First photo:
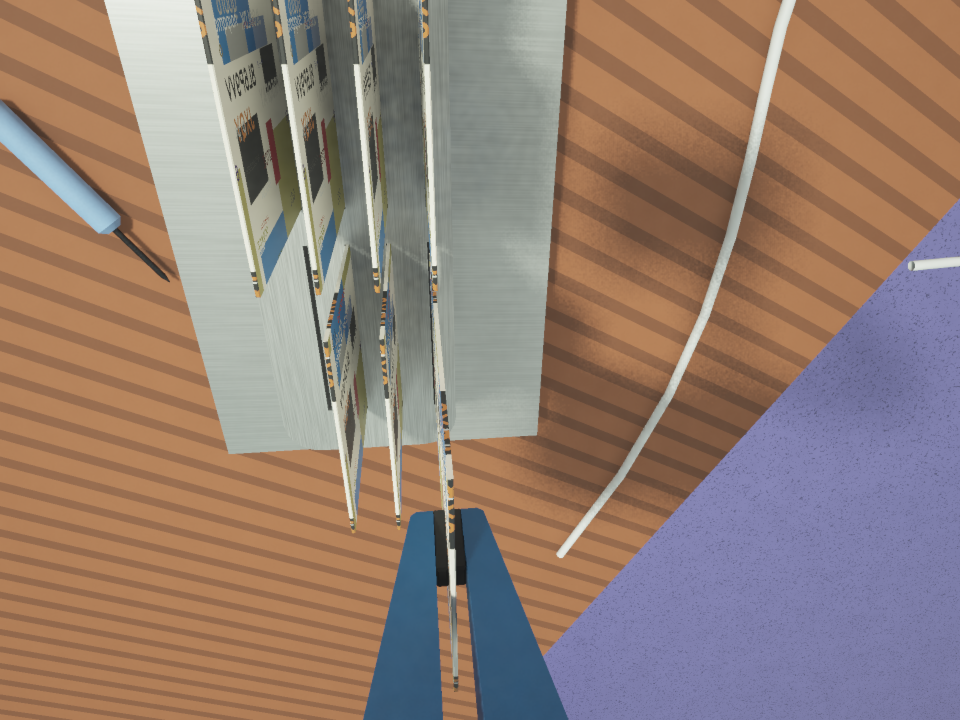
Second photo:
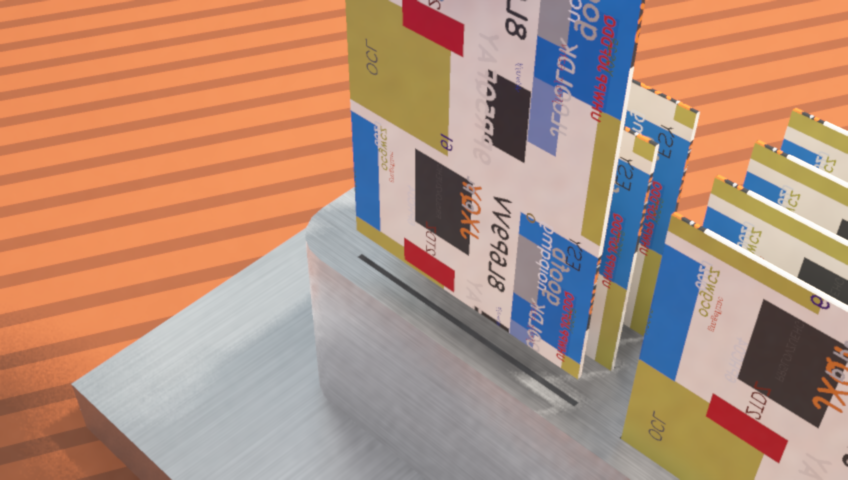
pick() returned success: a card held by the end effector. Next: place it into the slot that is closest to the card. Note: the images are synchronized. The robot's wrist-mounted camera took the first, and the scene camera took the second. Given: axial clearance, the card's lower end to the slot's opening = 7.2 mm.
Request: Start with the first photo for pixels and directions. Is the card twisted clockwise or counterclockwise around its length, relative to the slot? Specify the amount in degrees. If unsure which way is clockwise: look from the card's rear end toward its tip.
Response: 0 deg
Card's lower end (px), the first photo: (434, 341)
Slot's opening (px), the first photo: (432, 329)
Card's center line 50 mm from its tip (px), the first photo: (443, 457)
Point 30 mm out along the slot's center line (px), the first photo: (437, 387)
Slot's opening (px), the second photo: (460, 325)
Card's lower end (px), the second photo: (461, 299)
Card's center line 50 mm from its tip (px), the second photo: (471, 72)
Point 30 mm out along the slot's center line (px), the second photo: (466, 205)
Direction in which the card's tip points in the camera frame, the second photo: [-0.01, 0.72, 0.70]
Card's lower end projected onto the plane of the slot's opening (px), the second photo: (460, 325)
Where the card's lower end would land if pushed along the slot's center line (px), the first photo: (433, 329)
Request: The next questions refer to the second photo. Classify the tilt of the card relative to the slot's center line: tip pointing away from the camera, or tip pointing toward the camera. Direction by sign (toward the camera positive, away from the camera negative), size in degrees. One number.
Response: 0
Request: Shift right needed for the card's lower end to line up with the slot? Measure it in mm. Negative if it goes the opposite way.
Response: 0.1
